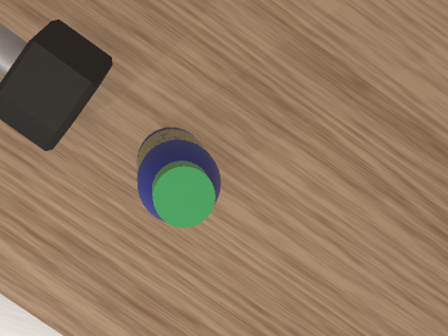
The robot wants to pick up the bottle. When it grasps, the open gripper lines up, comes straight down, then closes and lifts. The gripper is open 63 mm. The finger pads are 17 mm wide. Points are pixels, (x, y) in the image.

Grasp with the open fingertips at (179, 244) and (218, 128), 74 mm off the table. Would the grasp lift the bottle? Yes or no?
Yes
